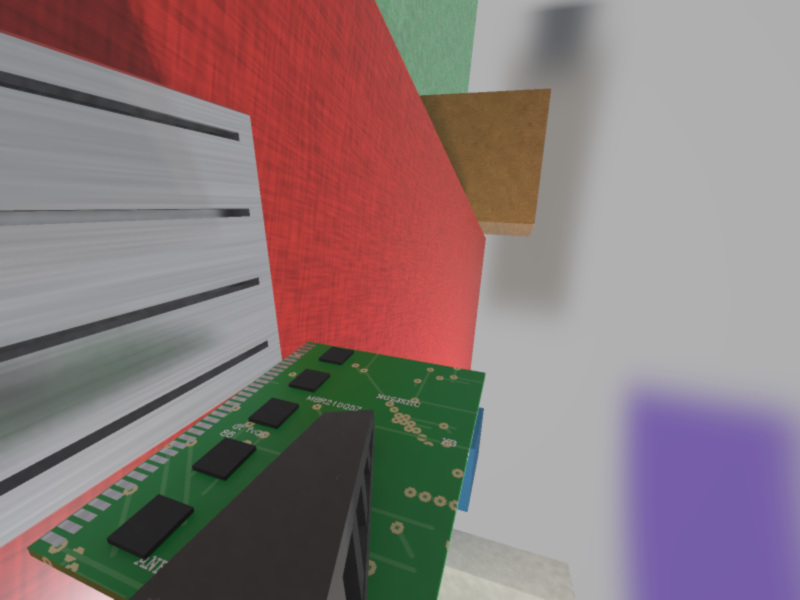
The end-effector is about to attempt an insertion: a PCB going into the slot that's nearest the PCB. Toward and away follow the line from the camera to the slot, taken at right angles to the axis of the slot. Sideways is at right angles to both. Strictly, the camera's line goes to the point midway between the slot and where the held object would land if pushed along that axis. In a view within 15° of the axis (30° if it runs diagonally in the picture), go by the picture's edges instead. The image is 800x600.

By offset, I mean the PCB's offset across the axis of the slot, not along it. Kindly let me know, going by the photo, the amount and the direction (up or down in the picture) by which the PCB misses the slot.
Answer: Down, 1.1 mm
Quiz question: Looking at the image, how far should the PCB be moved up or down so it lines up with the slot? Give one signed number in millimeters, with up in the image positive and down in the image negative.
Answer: +1.1 mm
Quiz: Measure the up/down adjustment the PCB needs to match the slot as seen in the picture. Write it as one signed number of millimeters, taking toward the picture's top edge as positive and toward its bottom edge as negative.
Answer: +1.1 mm
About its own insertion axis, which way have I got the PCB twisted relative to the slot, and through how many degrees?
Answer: Counterclockwise, through 4 degrees.
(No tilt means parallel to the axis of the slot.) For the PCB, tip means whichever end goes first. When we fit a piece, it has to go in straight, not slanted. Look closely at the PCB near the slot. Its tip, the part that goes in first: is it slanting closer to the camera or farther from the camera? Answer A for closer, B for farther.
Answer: A
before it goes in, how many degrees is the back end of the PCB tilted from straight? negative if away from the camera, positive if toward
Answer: -2°
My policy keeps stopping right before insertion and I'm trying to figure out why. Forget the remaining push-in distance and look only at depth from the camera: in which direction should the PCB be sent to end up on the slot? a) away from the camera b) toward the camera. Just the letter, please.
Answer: a
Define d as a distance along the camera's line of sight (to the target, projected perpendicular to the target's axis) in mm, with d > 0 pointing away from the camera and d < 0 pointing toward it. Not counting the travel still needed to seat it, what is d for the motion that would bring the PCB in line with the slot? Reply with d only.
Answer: 1.6
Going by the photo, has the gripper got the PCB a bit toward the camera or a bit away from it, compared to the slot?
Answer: A bit toward the camera, 1.6 mm.
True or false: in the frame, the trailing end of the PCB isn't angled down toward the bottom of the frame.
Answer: False
